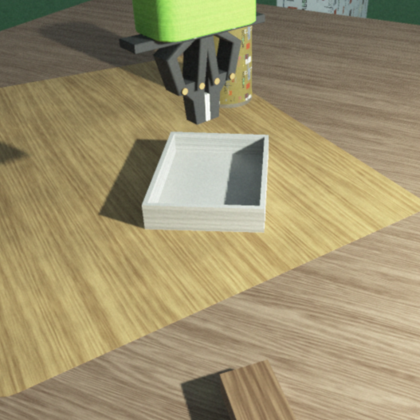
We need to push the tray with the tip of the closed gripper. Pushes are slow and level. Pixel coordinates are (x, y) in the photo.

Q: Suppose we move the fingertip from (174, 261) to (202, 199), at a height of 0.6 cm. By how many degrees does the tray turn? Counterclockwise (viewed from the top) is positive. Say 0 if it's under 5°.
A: 0
